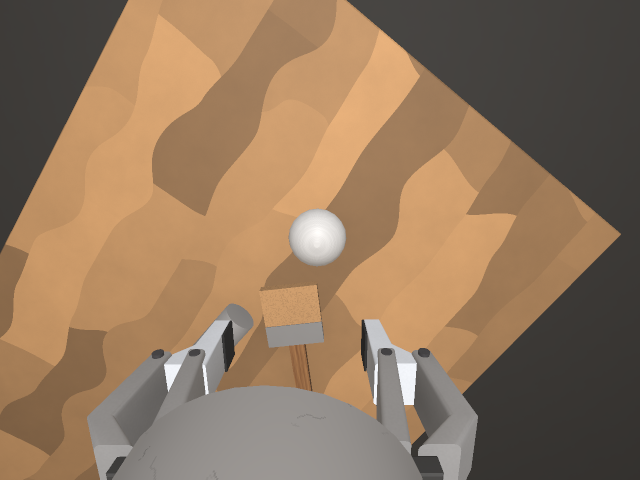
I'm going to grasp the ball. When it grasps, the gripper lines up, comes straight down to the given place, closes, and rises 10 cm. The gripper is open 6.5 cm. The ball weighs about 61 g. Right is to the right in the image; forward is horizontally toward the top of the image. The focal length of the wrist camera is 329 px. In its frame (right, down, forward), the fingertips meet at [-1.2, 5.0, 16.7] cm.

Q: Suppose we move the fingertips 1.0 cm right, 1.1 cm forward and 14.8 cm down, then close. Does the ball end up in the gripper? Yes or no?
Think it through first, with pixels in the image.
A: Open fingertips: [284, 242] and [354, 241]
Their height above the table: 5.4 cm
Way in: clear.
The fingers overlap it by 0.4 cm from their tips.
They meet a corner or a slope.
That's too steep for friction to hold.
Answer: No

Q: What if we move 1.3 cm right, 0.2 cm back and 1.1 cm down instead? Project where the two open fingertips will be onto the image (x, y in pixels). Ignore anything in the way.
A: [262, 329] and [382, 329]

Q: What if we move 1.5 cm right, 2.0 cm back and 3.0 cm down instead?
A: [272, 340] and [379, 340]

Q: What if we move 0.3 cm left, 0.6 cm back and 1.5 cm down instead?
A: [235, 332] and [352, 331]

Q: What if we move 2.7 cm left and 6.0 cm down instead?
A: [217, 290] and [312, 289]

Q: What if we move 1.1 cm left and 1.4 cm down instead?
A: [219, 324] and [338, 323]

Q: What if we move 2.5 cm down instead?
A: [244, 314] and [355, 313]

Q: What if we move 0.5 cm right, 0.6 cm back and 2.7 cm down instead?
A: [253, 322] and [363, 322]
